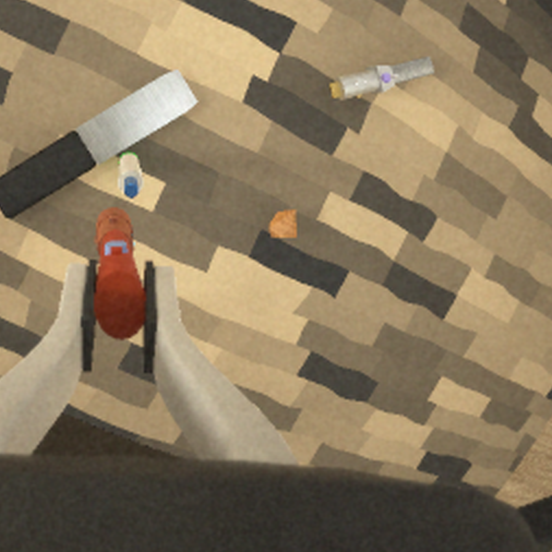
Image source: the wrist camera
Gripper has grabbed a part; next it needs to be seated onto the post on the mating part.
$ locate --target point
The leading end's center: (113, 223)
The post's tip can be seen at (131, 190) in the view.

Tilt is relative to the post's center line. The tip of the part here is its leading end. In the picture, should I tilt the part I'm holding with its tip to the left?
No

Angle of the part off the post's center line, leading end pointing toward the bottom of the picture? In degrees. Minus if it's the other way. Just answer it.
-2

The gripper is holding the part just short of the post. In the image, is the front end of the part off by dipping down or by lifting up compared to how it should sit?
up

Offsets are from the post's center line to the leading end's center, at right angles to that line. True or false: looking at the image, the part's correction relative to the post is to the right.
True

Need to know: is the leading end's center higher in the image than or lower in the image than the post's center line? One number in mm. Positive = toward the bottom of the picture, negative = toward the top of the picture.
5.1
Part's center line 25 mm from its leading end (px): (115, 250)
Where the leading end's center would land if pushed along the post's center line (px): (115, 205)
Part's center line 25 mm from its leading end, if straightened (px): (111, 246)
